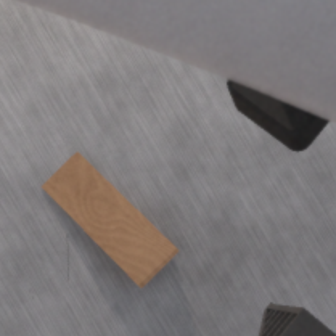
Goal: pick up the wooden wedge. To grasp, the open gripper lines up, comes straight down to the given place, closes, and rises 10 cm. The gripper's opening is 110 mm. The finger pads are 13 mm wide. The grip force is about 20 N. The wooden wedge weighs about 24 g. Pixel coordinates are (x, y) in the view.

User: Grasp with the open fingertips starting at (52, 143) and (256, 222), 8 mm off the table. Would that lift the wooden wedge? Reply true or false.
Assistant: false
